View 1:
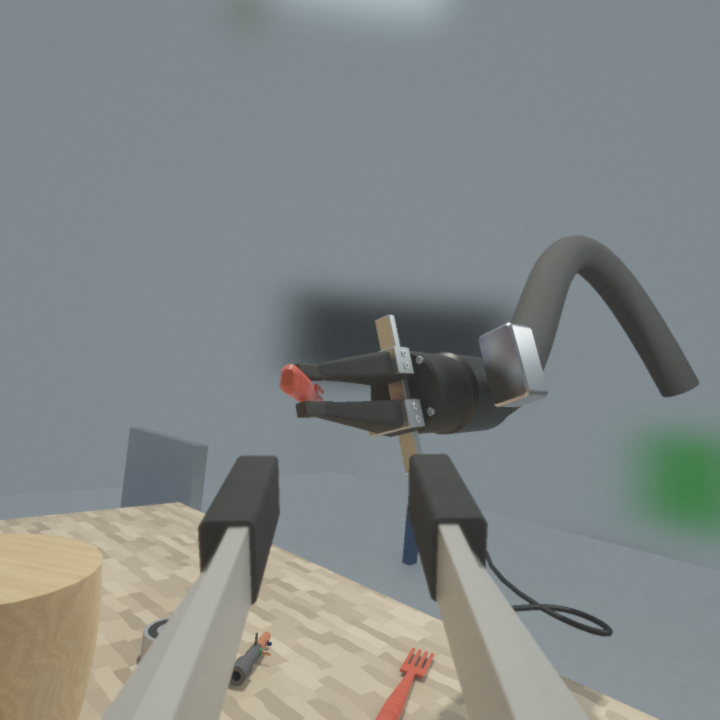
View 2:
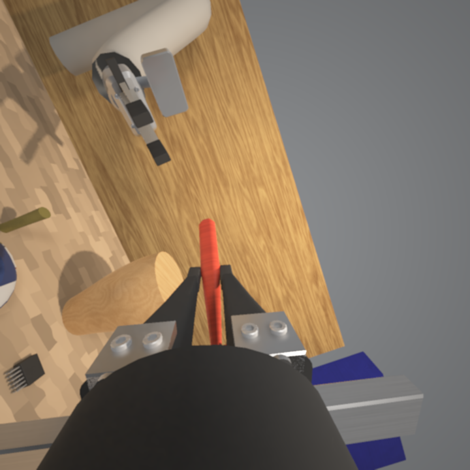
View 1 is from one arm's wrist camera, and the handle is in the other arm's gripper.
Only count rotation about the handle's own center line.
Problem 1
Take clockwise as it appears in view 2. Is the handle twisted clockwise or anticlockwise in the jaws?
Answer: Anticlockwise
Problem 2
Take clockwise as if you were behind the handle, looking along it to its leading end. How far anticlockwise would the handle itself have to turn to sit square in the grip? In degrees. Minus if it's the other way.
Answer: -16
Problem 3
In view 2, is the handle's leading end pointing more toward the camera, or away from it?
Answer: Away
